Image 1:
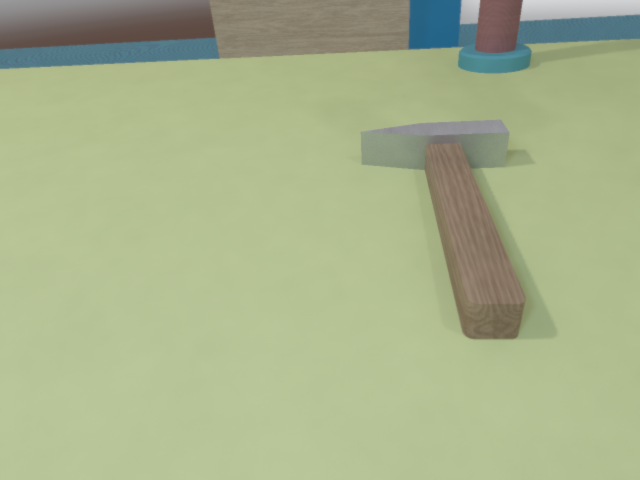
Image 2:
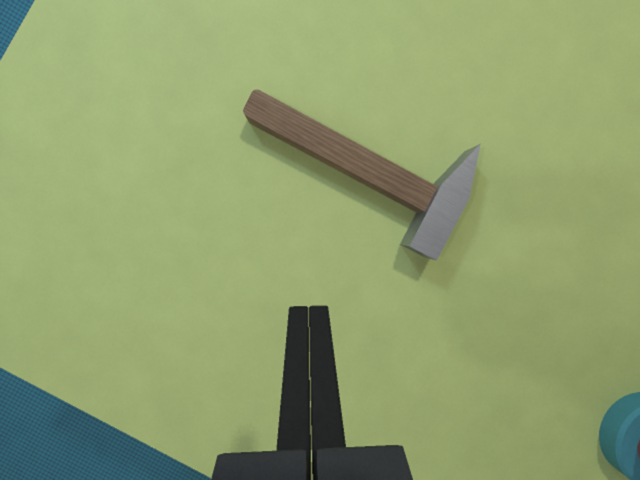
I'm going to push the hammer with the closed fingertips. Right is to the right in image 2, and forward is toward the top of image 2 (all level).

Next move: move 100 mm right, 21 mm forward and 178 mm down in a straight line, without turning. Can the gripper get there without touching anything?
No
